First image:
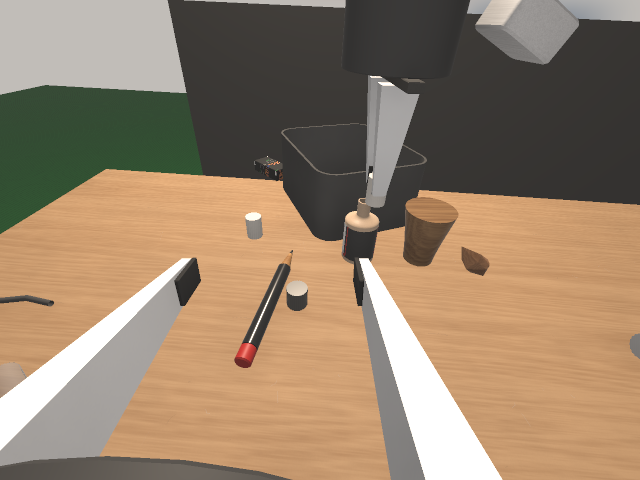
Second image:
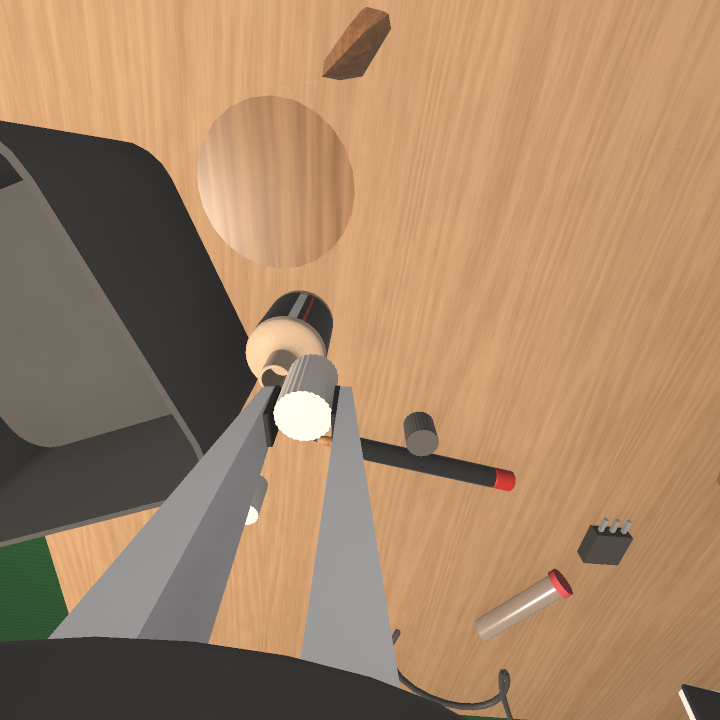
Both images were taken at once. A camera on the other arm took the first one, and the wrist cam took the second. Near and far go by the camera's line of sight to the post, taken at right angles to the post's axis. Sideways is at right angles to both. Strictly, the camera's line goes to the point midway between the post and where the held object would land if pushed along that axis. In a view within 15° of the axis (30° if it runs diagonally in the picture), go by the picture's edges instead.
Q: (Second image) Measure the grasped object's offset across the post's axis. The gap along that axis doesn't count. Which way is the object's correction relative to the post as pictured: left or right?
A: Left

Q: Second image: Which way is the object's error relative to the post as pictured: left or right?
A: Right

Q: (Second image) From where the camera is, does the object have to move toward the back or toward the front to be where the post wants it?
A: back

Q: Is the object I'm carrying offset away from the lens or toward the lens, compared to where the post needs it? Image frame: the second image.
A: It's offset toward the lens.
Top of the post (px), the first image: (364, 200)
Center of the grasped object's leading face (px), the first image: (374, 202)
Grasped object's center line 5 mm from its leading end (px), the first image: (375, 197)
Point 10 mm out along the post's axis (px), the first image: (366, 191)
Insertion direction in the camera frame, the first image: [-0.04, 0.81, 0.59]
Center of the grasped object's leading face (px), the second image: (313, 376)
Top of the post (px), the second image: (275, 380)
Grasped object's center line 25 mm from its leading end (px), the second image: (303, 416)
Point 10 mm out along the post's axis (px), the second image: (269, 393)
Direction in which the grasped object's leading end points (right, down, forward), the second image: [0.00, -0.43, 0.90]
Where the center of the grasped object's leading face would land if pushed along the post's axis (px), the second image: (315, 368)
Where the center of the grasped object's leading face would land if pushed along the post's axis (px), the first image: (373, 209)
